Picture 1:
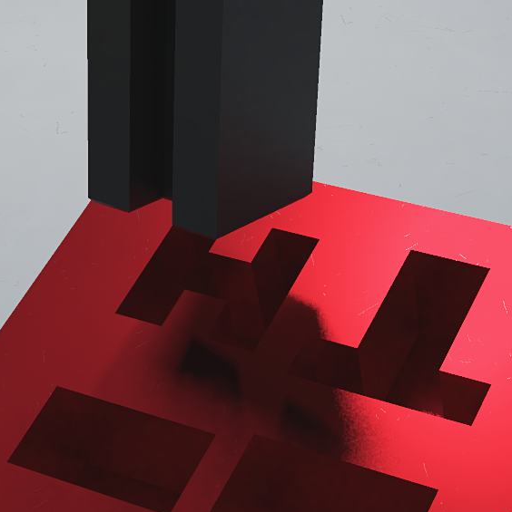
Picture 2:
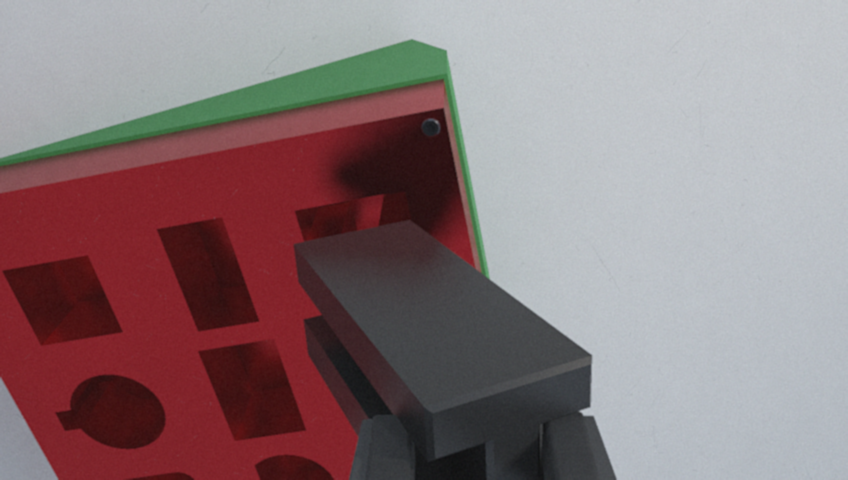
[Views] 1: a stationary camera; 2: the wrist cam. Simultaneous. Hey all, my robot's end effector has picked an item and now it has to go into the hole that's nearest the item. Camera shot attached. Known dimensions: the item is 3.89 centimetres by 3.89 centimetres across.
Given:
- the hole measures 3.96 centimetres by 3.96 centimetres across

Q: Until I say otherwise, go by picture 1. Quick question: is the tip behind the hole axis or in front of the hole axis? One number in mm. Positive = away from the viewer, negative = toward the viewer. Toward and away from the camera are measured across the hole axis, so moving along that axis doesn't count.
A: 1.1
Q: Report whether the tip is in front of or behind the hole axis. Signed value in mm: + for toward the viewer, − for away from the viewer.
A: -1.1
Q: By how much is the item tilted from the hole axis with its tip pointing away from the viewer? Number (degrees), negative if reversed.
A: -22
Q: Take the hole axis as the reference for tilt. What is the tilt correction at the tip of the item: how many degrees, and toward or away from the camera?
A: 22° away from the camera
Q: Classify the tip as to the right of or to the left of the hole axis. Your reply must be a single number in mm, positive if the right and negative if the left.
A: 0.3
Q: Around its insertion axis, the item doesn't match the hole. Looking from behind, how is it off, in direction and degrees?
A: Clockwise by 9°
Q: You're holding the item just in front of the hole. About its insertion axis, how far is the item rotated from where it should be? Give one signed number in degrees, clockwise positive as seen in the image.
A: +9°
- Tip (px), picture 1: (200, 199)
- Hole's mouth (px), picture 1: (217, 276)
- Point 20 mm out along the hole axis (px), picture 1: (204, 221)
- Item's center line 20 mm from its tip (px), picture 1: (202, 121)
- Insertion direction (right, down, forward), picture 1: [0.18, 0.64, 0.75]
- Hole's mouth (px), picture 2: (362, 250)
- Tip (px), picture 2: (357, 286)
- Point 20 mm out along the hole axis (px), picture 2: (356, 277)
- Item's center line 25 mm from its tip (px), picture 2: (385, 316)
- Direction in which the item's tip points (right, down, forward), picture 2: [-0.40, -0.31, 0.86]
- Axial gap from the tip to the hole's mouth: 26.6 mm
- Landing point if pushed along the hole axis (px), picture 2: (365, 248)
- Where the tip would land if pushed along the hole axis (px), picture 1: (218, 272)
